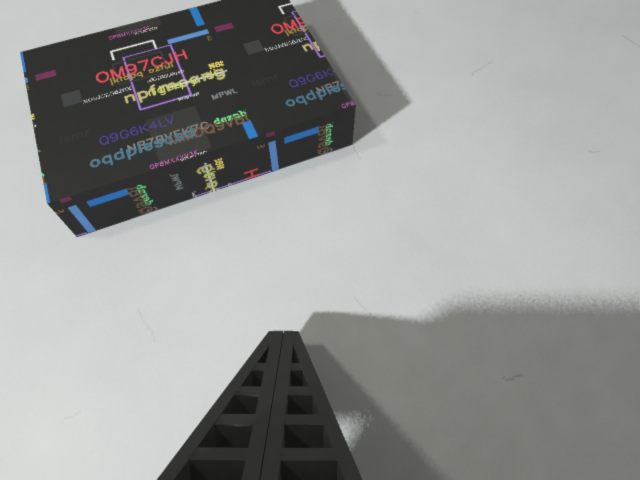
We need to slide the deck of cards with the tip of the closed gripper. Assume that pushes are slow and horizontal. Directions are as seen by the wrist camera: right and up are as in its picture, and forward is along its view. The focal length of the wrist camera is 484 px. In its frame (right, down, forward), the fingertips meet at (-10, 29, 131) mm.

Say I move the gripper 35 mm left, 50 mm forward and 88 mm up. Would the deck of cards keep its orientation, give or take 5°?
No
